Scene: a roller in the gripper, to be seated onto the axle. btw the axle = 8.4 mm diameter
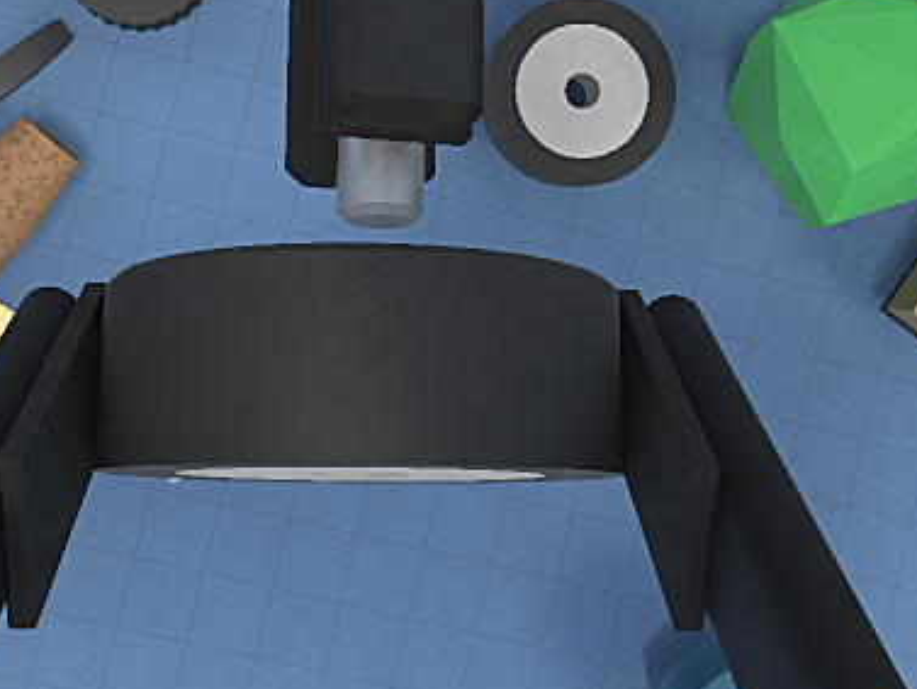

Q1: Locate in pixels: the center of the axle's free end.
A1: [380, 222]
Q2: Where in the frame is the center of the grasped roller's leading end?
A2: [364, 290]
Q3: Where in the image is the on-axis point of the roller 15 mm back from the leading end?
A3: [361, 447]
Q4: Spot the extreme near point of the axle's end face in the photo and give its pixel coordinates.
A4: [380, 214]
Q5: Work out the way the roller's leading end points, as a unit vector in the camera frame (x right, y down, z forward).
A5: [0.01, -0.97, 0.24]
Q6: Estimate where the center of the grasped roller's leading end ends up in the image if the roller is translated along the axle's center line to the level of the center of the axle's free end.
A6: [365, 228]
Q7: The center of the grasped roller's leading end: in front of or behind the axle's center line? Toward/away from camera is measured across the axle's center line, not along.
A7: behind
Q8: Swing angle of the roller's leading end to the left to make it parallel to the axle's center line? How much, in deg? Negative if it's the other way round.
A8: 0
